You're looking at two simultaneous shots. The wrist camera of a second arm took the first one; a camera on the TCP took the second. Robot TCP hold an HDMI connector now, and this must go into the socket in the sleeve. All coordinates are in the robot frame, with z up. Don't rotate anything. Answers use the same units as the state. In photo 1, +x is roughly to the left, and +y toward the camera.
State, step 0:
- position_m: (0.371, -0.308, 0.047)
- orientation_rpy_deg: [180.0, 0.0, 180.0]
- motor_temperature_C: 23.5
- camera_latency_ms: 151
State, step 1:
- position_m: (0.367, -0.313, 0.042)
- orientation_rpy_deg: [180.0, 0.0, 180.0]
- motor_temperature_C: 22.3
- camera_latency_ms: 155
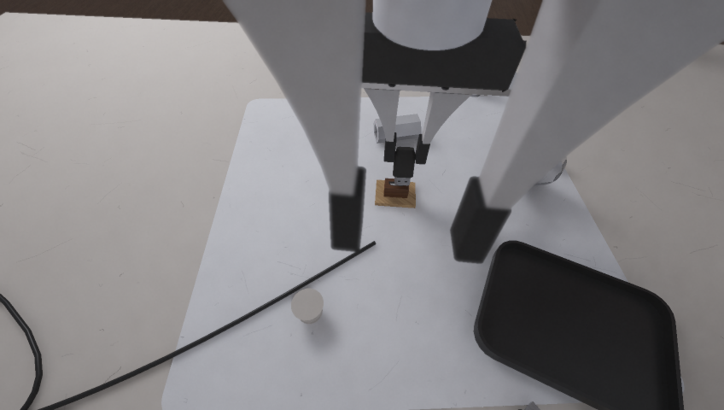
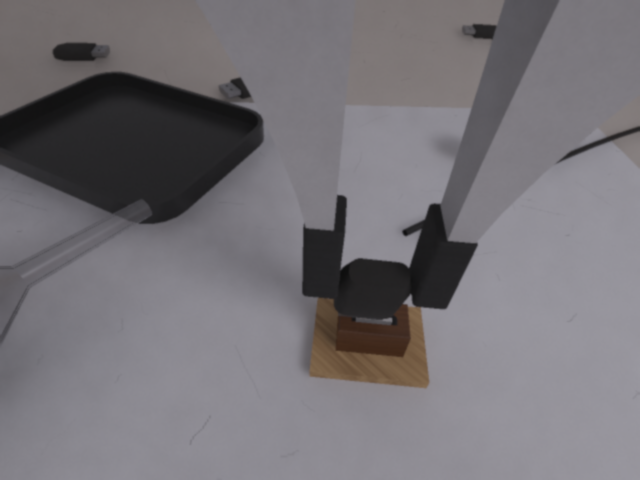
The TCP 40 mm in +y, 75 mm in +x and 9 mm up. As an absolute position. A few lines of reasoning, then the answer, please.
Now at (0.367, -0.313, 0.042)
Move by (0.075, 0.040, 0.009)
x: 0.367 + 0.075 = 0.442
y: -0.313 + 0.040 = -0.273
z: 0.042 + 0.009 = 0.051
Answer: (0.442, -0.273, 0.051)
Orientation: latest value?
[180.0, 0.0, 180.0]
